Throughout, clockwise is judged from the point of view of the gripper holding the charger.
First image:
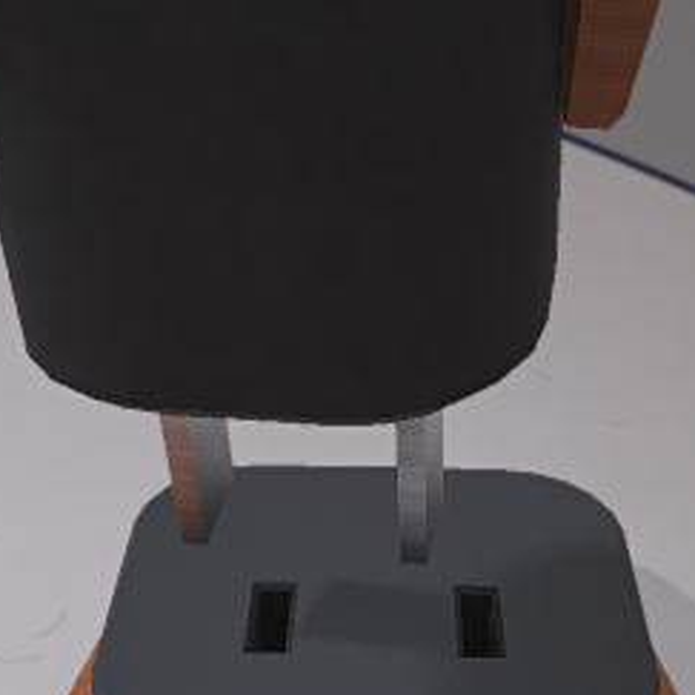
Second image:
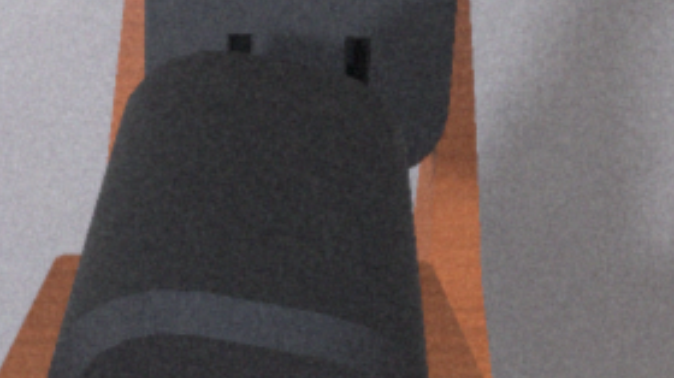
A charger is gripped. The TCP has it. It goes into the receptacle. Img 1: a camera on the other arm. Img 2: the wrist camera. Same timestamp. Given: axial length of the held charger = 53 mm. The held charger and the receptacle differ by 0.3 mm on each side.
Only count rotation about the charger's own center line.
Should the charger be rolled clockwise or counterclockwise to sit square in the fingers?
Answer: Counterclockwise
